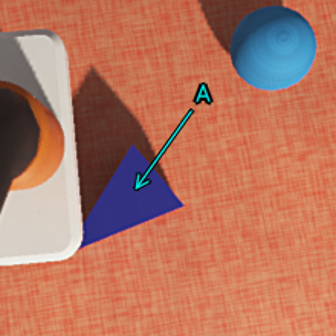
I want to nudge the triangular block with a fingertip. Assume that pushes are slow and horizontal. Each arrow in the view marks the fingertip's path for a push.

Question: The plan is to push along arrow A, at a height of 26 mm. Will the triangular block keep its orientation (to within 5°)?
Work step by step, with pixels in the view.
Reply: The push goes from (191, 111) to (136, 187).
In the view, it goes mostly down.
The center of mass is at (127, 200).
The push's line passes through the center of mass.
Pushing down, through the center of mass, slides it with almost no turn.
Answer: Yes
